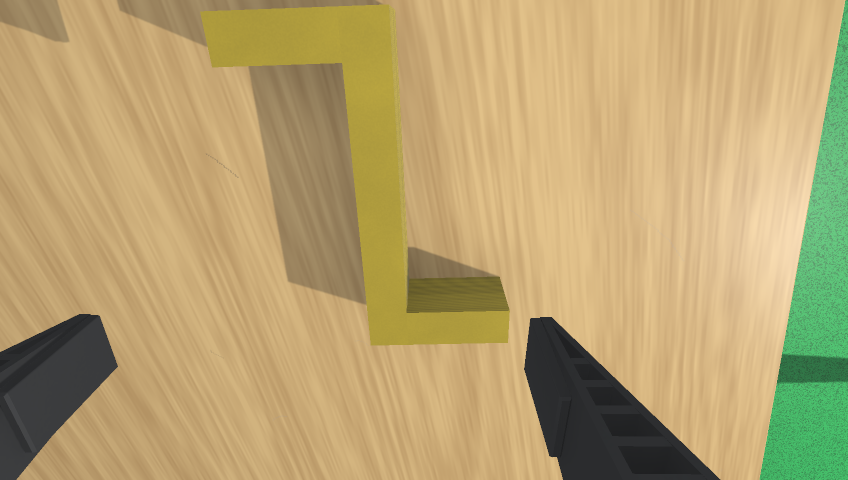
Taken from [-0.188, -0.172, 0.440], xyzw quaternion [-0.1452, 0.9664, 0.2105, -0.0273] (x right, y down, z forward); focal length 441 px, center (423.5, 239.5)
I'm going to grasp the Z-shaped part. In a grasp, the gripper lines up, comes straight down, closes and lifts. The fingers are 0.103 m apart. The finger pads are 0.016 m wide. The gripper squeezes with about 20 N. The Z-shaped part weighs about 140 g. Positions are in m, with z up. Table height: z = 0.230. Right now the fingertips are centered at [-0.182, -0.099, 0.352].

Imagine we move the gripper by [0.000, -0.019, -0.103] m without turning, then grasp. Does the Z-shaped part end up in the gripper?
Yes.

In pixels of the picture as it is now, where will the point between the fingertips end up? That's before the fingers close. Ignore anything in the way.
[379, 163]

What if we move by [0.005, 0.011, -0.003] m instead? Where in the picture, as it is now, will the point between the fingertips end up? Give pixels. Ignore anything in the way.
[294, 361]

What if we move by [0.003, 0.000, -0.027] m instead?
[329, 284]

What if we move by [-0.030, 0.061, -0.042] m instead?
[386, 413]

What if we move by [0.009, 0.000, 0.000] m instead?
[282, 333]

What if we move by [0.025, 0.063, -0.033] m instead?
[238, 402]

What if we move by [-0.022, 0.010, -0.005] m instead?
[394, 377]

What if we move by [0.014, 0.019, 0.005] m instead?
[243, 400]

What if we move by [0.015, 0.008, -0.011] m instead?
[266, 326]
